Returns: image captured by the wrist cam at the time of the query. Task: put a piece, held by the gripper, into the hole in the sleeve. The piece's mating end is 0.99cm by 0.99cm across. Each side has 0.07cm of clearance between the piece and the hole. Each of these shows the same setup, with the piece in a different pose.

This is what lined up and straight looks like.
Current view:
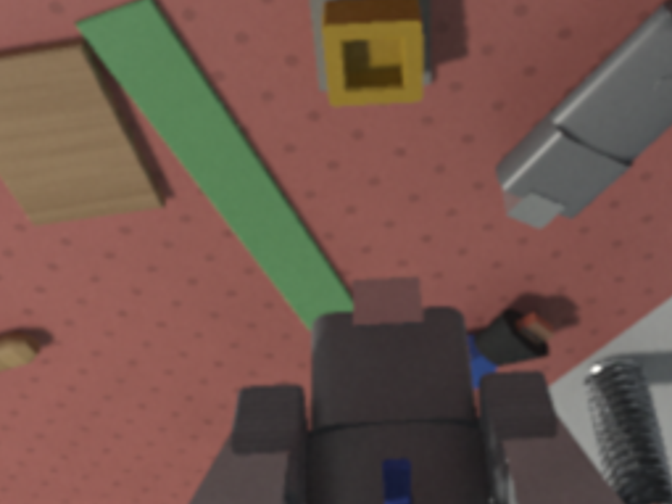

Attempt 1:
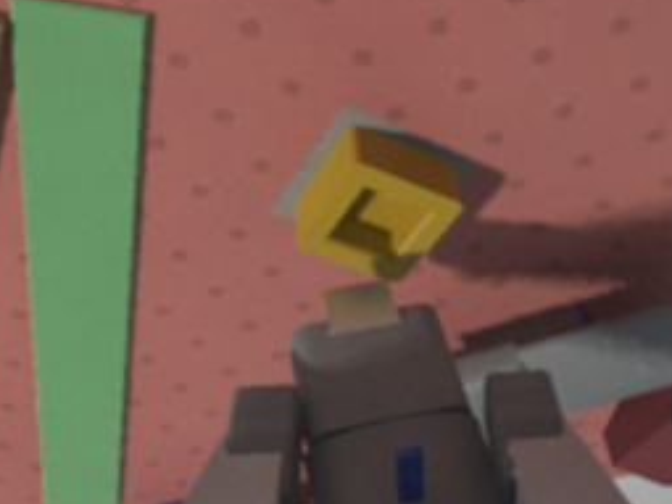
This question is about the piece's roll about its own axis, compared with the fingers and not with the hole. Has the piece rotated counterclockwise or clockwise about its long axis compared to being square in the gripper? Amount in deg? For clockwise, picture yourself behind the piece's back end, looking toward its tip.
0°
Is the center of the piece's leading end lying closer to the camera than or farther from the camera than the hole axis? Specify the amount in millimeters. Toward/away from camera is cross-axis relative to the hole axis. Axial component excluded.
Farther, 8.6 mm
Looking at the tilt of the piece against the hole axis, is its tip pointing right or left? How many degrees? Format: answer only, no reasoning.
Left, 7°
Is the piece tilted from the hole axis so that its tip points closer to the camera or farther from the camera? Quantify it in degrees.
Farther, 2°
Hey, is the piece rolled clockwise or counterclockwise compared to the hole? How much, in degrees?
Counterclockwise, 34°
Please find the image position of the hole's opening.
(379, 227)
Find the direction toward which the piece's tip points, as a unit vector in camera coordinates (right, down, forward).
[-0.21, -0.67, 0.71]
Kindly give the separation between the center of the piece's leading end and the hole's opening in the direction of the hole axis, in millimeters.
7.8 mm

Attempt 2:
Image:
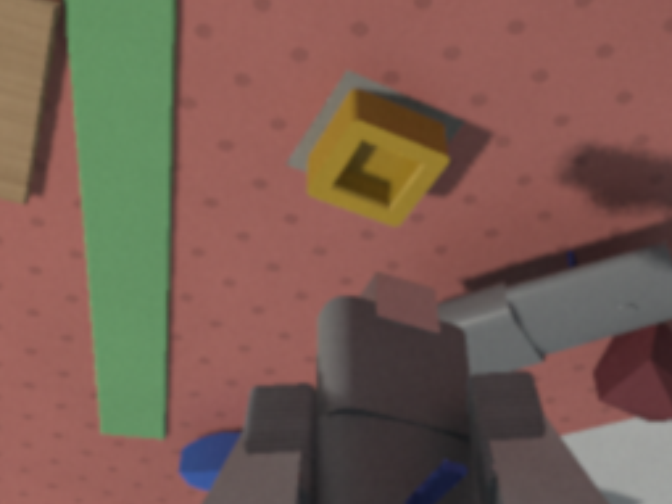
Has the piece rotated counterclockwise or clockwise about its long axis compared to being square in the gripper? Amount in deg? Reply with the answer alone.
Clockwise, 28°
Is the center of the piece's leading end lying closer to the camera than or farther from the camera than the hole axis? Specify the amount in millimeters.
Closer, 1.6 mm
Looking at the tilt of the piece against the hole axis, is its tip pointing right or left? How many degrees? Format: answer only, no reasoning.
0°
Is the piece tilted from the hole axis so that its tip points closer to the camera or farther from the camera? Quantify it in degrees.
0°
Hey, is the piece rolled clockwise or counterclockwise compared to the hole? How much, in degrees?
Counterclockwise, 3°
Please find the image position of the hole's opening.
(377, 176)
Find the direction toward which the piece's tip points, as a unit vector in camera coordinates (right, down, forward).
[-0.04, -0.72, 0.69]
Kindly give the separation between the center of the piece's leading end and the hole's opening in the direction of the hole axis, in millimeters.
29.6 mm

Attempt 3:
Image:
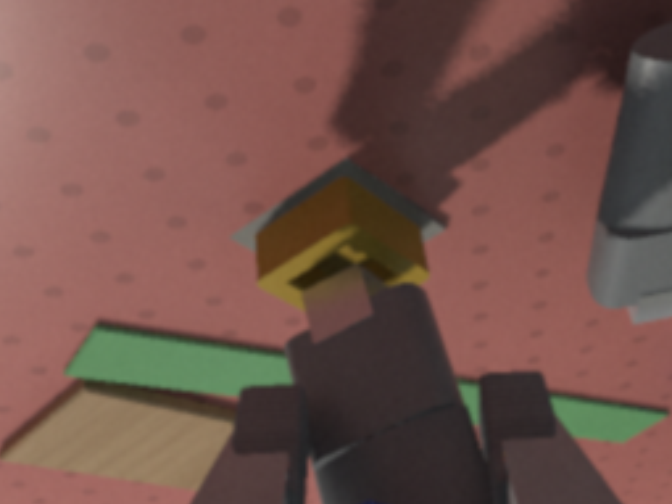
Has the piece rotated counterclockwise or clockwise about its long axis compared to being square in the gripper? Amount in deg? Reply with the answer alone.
Counterclockwise, 27°
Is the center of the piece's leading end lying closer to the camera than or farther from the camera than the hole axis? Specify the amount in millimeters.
Farther, 0.5 mm
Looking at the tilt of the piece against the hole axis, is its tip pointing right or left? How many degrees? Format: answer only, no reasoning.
Left, 8°
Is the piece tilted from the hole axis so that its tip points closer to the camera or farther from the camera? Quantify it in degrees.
Closer, 5°
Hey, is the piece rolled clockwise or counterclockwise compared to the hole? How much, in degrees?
Clockwise, 10°
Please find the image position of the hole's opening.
(344, 280)
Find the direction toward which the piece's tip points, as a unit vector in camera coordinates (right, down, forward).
[-0.26, -0.81, 0.53]
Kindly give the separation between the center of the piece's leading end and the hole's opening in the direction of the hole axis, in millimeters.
1.2 mm

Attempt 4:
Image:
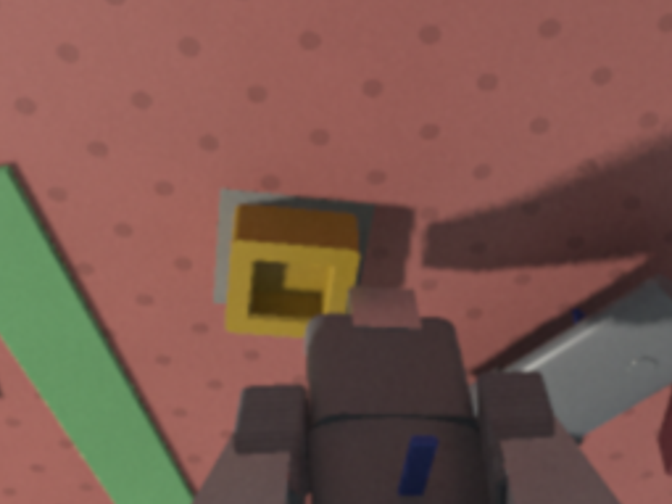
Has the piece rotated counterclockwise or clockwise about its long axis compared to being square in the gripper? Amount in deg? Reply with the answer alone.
Clockwise, 11°
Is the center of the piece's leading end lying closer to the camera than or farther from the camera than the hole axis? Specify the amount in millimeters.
Farther, 1.5 mm
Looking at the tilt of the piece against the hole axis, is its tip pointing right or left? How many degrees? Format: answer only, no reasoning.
Left, 3°
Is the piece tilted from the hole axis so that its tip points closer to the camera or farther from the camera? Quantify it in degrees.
Farther, 1°
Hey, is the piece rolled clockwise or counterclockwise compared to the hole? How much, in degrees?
Counterclockwise, 1°
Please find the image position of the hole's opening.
(290, 292)
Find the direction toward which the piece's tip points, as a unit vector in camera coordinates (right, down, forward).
[-0.11, -0.63, 0.77]
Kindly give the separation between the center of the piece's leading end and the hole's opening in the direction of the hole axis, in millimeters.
2.9 mm

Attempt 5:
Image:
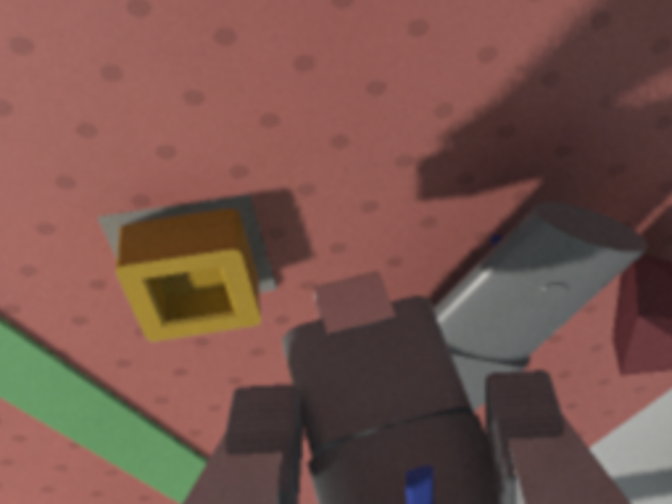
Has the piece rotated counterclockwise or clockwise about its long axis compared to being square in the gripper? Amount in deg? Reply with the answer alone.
0°
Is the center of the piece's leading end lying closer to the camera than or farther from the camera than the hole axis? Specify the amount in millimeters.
Closer, 7.2 mm
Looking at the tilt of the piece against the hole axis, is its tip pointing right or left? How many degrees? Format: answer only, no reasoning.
Left, 9°
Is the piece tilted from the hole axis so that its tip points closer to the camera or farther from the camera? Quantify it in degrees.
Closer, 2°
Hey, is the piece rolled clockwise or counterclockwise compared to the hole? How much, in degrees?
Clockwise, 2°
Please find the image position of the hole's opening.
(191, 297)
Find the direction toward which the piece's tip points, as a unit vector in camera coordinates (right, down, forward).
[-0.28, -0.74, 0.61]
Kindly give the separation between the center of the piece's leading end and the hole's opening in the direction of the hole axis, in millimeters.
7.8 mm
